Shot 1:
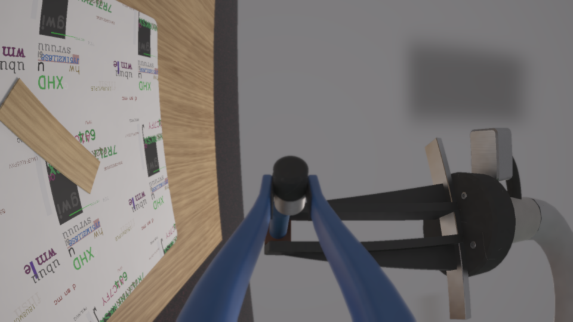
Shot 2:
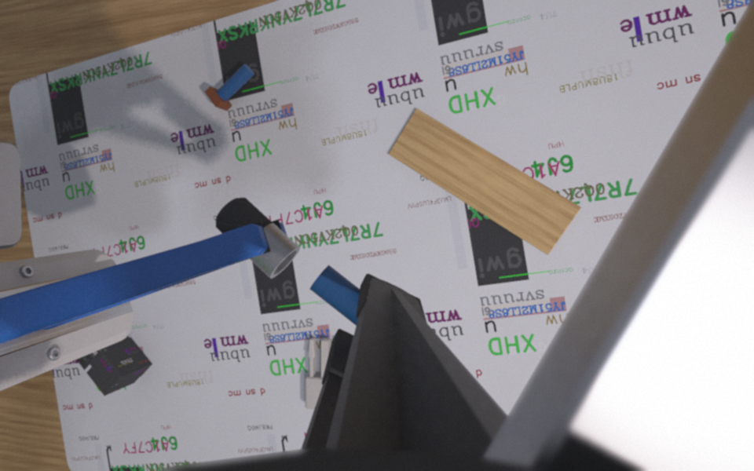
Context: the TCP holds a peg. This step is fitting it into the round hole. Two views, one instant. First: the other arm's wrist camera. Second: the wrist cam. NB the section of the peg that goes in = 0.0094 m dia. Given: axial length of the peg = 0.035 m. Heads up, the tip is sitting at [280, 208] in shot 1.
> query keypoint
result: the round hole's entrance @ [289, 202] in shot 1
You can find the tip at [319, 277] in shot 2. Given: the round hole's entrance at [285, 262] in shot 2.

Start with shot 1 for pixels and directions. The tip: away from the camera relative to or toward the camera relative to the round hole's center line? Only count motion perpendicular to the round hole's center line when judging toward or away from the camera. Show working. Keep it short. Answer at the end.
Shot 1: tip at [280, 208], round hole at [289, 202]
Shot 2: tip at [319, 277], round hole at [285, 262]
Let g be the gap along the axis, d the offset away from shot 1's camera, and s the offset to the right in shot 1
s ≈ -4.1 mm
In shot 1 it looks 3.1 mm out along the axis: 0.51 g - 0.86 d - 0.03 s = 3.1
In shot 2 it looks 10.5 mm out along the axis: 0.98 g - 0.06 d - 0.17 s = 10.5
Solving: g = 10.2 mm, d = 2.6 mm
Final answer: Away
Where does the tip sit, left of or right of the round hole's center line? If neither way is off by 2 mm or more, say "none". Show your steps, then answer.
Tip at [280, 208], round hole at [289, 202]
Gap along the axis ≈ 10.1 mm
Pushed straight in, it lands at [279, 196]
Its miss has a component of 9.6 px left
Scale that way ≈ 2.37 px/mm
Offset = 9.6 / 2.37 = 4.1 mm
Final answer: Left
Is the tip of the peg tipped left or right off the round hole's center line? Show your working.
Tip at [280, 208]
30 mm back along its center line: [277, 232]
If it were straight, that would be at [280, 235]
The difference has a component of 2.8 px left
At about 1.82 px/mm, that's 2.8 / 1.82 = 1.5 mm
Its rear end leans asin(1.5 / 30) = 3° that way, so its tip points right
Final answer: Right
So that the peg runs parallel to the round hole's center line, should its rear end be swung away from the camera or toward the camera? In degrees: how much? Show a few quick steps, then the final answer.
Tip at [280, 208]
30 mm back along its center line: [277, 232]
If it were straight, that would be at [280, 235]
The difference has a component of 3.1 px away from the camera
At about 1.64 px/mm, that's 3.1 / 1.64 = 1.9 mm
Its rear end leans asin(1.9 / 30) = 4° that way, so its tip points toward the camera
Final answer: 4° toward
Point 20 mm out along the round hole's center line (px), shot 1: [288, 223]
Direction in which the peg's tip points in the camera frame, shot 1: [0.06, -0.58, -0.81]
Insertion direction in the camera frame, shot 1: [0.01, -0.63, -0.77]
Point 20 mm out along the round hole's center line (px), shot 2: [334, 308]
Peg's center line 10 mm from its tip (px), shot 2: [345, 297]
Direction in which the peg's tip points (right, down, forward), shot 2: [-0.79, -0.61, 0.05]
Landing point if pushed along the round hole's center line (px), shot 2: [295, 254]
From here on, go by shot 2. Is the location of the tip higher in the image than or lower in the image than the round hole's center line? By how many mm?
3.8 mm higher
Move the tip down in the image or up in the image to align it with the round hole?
Down
